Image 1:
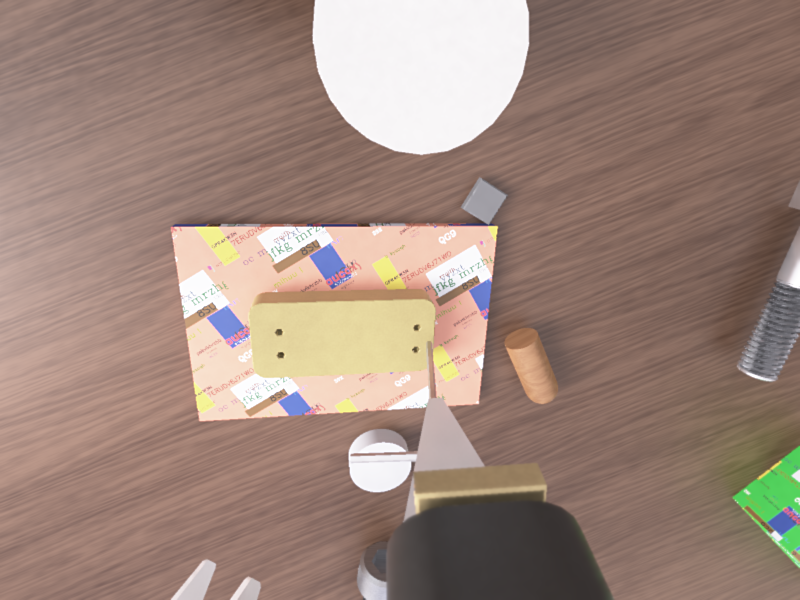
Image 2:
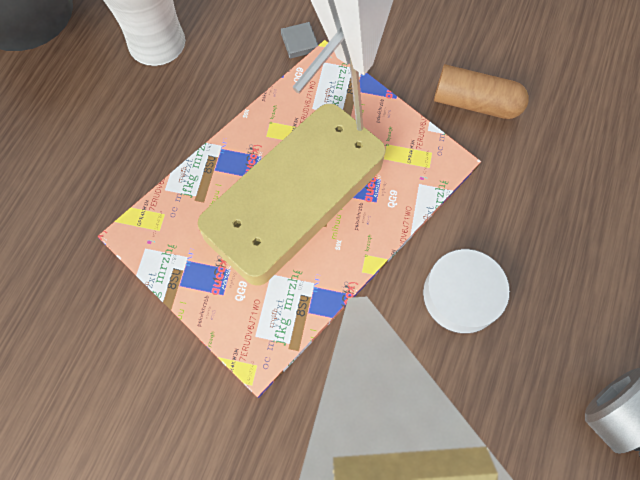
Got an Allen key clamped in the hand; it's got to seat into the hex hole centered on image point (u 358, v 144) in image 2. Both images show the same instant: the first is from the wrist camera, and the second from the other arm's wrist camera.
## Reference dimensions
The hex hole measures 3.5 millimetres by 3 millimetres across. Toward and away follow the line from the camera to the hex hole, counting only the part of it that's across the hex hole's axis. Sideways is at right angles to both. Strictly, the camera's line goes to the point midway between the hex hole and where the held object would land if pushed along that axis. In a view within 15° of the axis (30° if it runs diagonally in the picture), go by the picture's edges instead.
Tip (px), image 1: [428, 343]
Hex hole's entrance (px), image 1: [416, 349]
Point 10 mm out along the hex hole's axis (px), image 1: [420, 360]
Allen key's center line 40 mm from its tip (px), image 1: [432, 390]
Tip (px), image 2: [360, 128]
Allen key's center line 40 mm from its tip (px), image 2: [355, 83]
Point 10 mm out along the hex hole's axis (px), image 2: [360, 132]
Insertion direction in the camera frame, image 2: [-0.01, 0.35, 0.94]
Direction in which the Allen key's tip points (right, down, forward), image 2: [0.11, 0.23, 0.97]
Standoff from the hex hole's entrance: 2.1 mm
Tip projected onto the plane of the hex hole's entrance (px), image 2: [359, 130]
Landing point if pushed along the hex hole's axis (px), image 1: [428, 341]

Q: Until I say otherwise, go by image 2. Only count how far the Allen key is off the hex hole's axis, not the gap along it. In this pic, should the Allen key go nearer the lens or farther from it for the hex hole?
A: Nearer

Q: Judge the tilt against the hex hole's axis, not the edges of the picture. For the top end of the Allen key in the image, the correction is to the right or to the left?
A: right

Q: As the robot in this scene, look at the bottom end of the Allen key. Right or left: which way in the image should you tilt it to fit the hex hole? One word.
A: left

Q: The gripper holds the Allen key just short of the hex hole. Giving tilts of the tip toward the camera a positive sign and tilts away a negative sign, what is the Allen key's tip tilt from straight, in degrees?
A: -8.1°

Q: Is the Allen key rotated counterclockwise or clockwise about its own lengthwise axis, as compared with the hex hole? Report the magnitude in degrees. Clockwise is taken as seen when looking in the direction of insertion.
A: Hard to tell from this view: somewhere between 4.0° clockwise and 33.0° counterclockwise. I'd look again from closer, or from another side.
